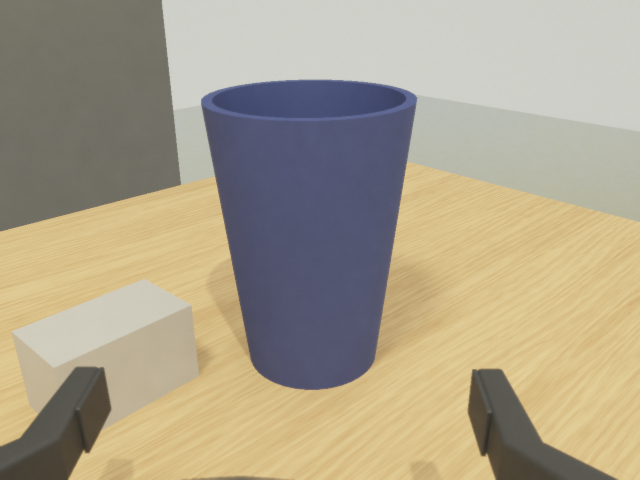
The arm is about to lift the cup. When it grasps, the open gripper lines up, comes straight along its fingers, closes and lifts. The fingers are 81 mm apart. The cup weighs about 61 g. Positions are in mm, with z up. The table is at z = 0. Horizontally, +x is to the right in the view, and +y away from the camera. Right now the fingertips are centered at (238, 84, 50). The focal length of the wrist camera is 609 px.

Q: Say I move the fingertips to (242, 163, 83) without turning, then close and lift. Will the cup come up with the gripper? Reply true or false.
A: true

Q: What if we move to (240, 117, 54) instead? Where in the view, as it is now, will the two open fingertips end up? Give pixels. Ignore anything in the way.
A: (152, 301) and (450, 302)
